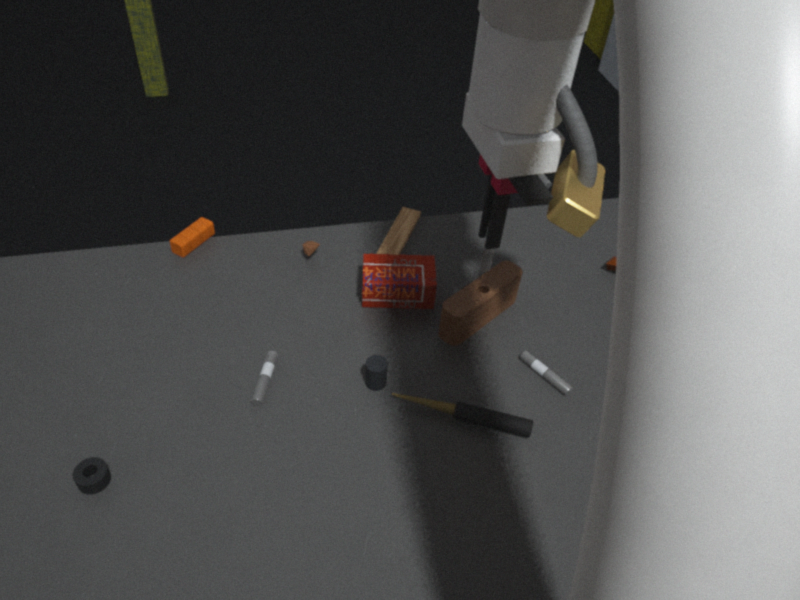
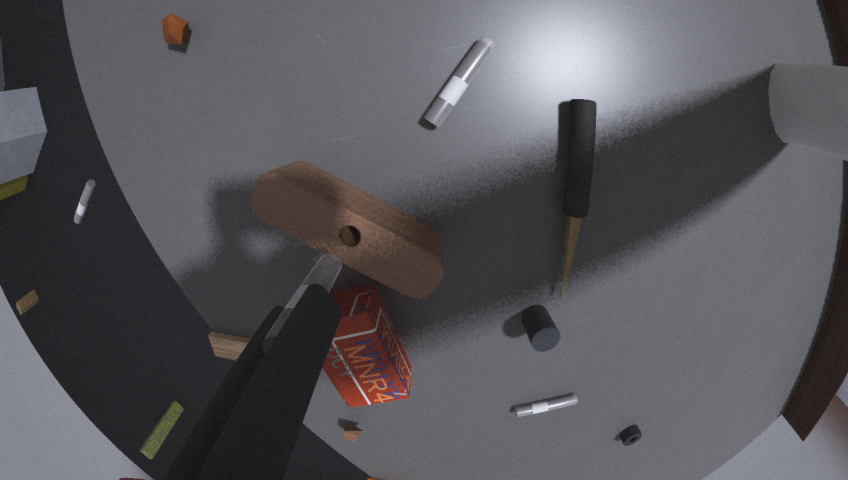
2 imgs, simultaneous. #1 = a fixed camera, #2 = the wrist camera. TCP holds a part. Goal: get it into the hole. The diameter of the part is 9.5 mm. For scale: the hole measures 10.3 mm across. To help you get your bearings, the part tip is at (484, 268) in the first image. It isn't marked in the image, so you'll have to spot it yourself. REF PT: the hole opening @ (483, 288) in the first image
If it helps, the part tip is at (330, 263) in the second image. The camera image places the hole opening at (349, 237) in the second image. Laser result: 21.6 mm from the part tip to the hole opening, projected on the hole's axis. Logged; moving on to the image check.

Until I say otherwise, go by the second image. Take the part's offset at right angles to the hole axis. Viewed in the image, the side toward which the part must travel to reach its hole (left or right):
Right
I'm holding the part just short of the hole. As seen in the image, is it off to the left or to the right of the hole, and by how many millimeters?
To the left, 3 mm
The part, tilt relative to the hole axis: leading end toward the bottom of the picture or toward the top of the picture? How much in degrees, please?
0°
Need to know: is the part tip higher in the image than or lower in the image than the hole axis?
Lower
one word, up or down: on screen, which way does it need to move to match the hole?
up
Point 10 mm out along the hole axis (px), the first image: (485, 281)
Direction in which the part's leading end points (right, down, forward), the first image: [-0.06, 0.71, 0.70]
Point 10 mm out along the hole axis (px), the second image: (344, 245)
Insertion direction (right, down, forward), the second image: [0.01, -0.38, 0.93]
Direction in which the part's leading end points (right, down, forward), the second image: [0.01, -0.38, 0.93]
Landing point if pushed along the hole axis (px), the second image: (343, 243)
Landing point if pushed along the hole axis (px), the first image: (481, 286)
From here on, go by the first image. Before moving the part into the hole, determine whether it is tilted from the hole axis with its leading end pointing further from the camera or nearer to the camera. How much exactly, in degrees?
0°
